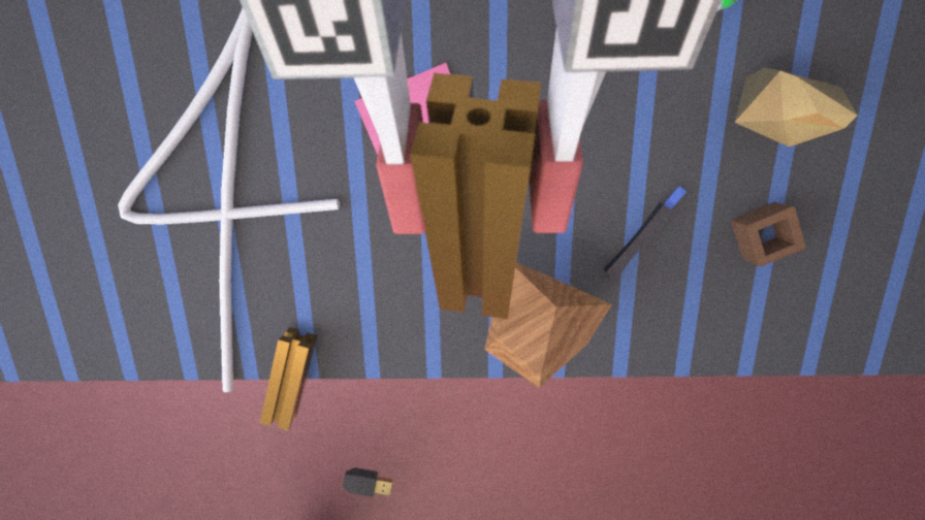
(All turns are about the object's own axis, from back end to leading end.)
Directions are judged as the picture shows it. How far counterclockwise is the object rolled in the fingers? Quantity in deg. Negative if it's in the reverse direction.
-9

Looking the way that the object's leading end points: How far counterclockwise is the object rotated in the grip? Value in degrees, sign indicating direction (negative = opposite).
-9

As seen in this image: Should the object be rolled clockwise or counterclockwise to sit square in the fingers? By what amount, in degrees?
9 degrees counterclockwise
